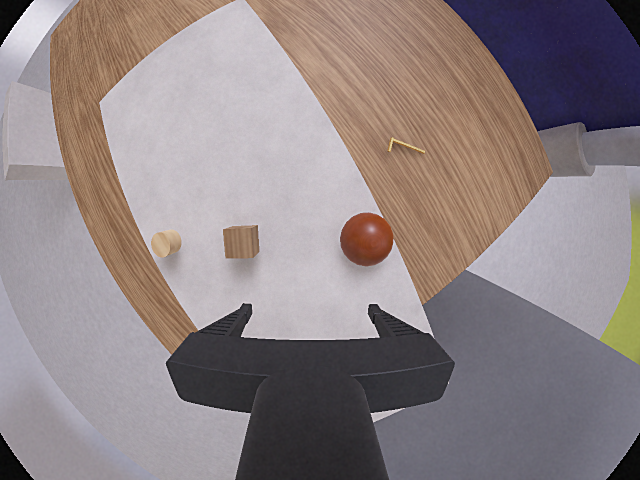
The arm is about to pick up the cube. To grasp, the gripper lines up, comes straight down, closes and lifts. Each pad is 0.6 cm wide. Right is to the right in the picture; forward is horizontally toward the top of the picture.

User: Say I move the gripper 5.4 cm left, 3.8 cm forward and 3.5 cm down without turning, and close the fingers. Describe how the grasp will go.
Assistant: It's held firmly, and lifts cleanly.
